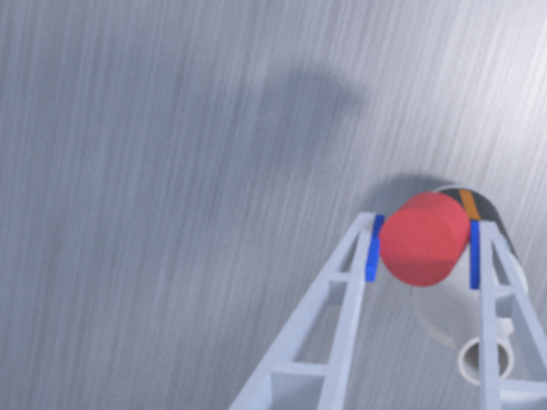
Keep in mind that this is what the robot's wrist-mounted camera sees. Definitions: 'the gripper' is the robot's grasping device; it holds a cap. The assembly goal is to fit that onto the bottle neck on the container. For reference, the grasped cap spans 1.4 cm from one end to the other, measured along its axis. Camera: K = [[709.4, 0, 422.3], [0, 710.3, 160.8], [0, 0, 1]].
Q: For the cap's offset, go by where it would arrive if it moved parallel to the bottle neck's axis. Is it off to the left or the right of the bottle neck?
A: left
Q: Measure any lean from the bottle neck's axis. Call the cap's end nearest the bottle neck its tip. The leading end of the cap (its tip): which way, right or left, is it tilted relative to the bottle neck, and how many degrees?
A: Right, 18°
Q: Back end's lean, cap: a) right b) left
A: b
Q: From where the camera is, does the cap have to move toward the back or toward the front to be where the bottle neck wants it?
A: back
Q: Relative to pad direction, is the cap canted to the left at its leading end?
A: No
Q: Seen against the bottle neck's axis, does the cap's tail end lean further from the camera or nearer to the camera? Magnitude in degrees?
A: 5° nearer
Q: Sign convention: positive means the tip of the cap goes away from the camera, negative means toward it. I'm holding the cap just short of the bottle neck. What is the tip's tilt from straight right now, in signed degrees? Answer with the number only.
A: 5
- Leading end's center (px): [433, 228]
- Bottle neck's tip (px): [485, 361]
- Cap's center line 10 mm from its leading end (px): [422, 242]
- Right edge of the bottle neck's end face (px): [513, 355]
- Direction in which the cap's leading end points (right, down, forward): [0.28, -0.23, 0.93]
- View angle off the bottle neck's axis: 32°
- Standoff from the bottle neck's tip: 6 mm
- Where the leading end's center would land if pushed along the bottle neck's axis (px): [432, 219]
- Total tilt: 19°
